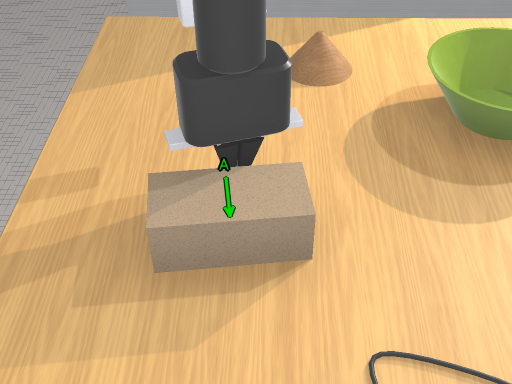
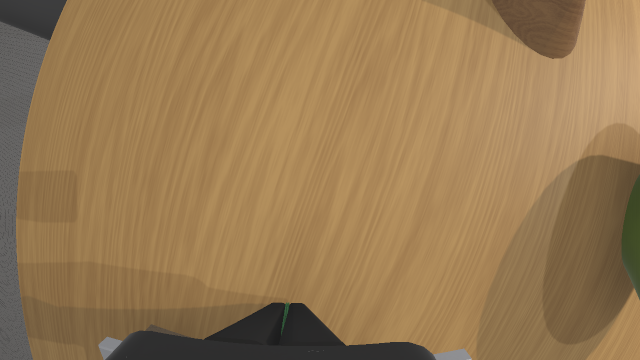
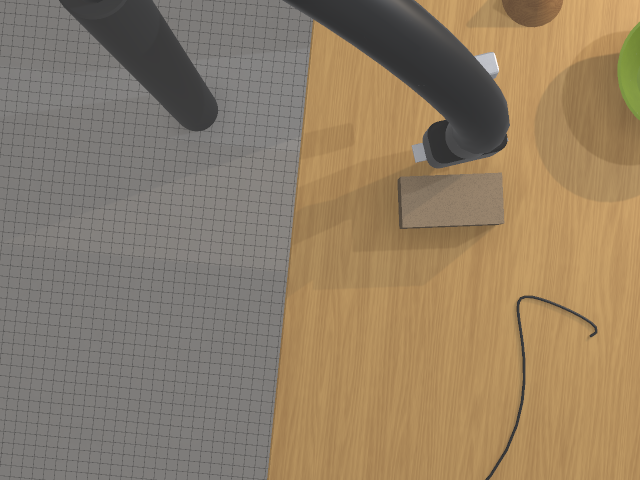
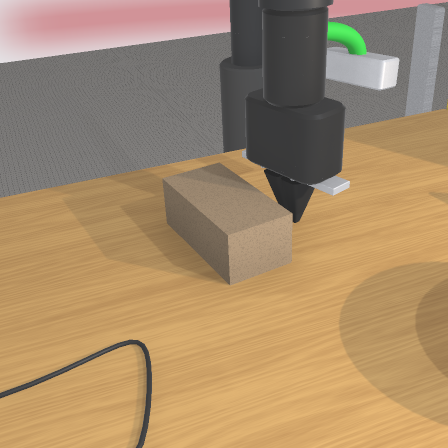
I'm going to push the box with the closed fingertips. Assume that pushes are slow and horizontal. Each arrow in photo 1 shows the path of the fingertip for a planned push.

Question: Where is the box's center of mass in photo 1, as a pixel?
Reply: (229, 216)
